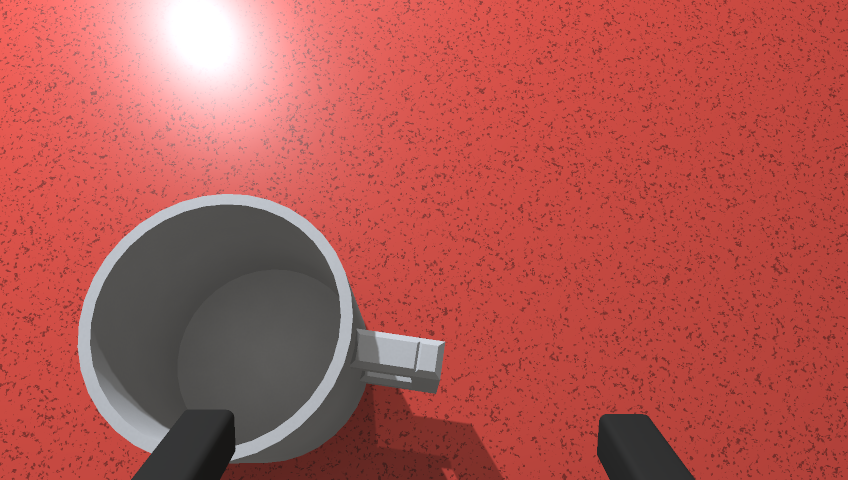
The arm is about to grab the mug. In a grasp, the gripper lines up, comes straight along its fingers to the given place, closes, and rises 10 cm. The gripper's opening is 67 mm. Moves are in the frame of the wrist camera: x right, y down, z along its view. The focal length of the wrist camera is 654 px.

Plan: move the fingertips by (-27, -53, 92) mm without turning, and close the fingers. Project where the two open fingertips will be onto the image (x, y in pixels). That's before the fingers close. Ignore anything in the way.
(233, 184) and (439, 187)

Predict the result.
A finger hits the mug on the way in.
